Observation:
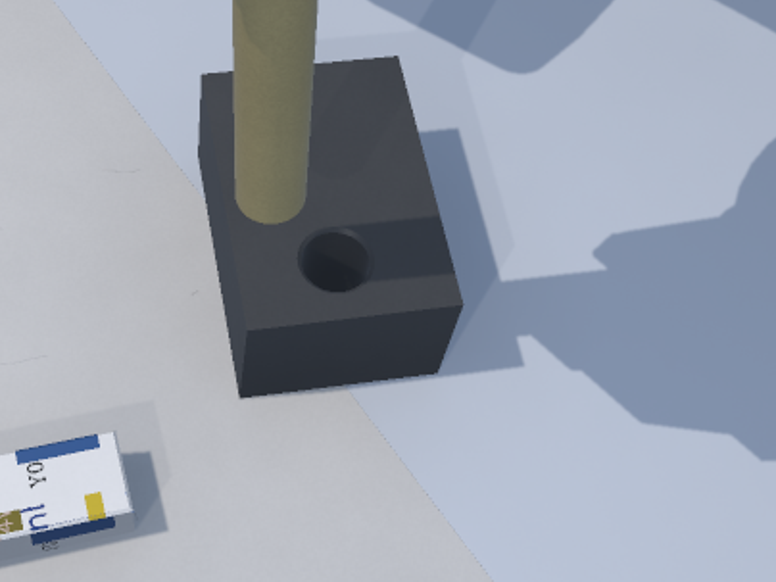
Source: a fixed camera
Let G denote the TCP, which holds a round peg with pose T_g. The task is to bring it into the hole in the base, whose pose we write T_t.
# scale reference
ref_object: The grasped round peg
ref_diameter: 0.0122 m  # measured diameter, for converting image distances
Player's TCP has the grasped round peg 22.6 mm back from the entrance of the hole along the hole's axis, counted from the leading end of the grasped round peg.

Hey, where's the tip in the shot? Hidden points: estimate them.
(270, 196)
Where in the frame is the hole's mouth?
(336, 259)
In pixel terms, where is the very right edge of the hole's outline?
(370, 265)
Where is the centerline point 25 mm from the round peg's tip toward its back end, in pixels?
(272, 111)
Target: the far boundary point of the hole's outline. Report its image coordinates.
(340, 230)
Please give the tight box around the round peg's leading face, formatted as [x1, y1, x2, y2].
[240, 171, 300, 222]
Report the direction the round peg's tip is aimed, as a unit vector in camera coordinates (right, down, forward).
[-0.02, 0.51, 0.86]
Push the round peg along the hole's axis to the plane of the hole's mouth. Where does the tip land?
(262, 261)
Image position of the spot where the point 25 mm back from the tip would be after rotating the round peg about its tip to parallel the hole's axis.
(280, 111)
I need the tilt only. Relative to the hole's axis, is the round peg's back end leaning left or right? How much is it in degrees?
Left, 3°
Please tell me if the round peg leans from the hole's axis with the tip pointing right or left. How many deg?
Right, 3°
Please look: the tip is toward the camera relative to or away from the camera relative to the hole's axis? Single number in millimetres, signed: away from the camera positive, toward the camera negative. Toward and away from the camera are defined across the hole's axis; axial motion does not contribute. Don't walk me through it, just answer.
-3.0
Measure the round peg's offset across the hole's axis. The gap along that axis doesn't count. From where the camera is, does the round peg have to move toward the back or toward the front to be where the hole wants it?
back
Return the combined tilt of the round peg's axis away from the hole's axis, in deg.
3°
